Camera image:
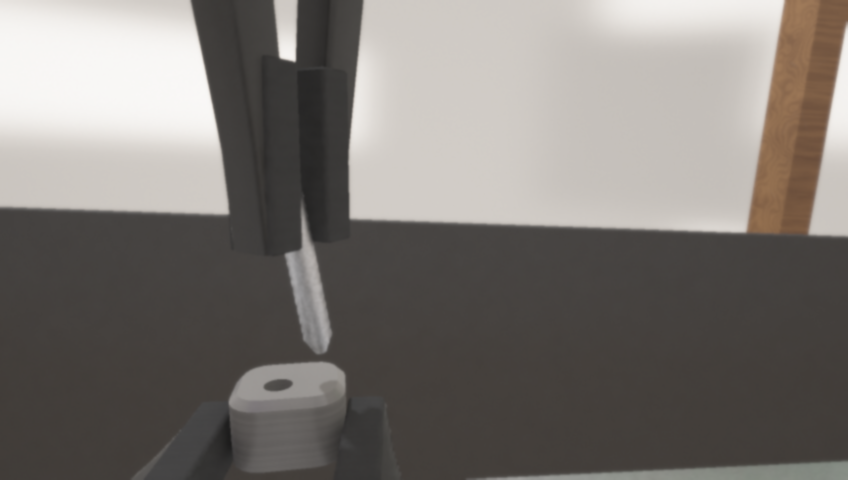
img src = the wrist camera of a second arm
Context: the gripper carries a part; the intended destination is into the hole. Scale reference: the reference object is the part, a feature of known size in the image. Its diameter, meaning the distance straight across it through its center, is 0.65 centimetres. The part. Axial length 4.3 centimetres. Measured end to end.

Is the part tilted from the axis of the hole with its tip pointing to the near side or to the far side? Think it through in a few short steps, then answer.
Tip at [321, 351]
20 mm back along its center line: [304, 271]
If it were straight, that would be at [317, 269]
The difference has a component of 0.7 px to the near side
At about 0.96 px/mm, that's 0.7 / 0.96 = 0.7 mm
Its rear end leans asin(0.7 / 20) = 2° that way, so its tip points to the far side
Answer: far side
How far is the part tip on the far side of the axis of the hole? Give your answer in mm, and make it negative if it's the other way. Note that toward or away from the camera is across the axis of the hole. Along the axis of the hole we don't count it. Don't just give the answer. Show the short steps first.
Tip at [321, 351], hole at [278, 385]
Gap along the axis ≈ 6.9 mm
Pushed straight in, it lands at [322, 379]
Its miss has a component of 1.0 px to the far side
Scale that way ≈ 1.78 px/mm
Offset = 1.0 / 1.78 = 0.6 mm
Answer: +0.6
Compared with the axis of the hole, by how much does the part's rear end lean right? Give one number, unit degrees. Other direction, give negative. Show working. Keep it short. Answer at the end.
Tip at [321, 351]
20 mm back along its center line: [304, 271]
If it were straight, that would be at [317, 269]
The difference has a component of 13.6 px left
At about 4.47 px/mm, that's 13.6 / 4.47 = 3.0 mm
Its rear end leans asin(3.0 / 20) = 9° that way, so its tip points right
Answer: -9
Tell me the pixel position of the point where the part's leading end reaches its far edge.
[320, 349]
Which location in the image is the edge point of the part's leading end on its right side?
[326, 350]
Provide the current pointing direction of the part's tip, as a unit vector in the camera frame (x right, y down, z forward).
[0.15, 0.96, 0.23]
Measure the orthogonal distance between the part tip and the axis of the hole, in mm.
10.1 mm
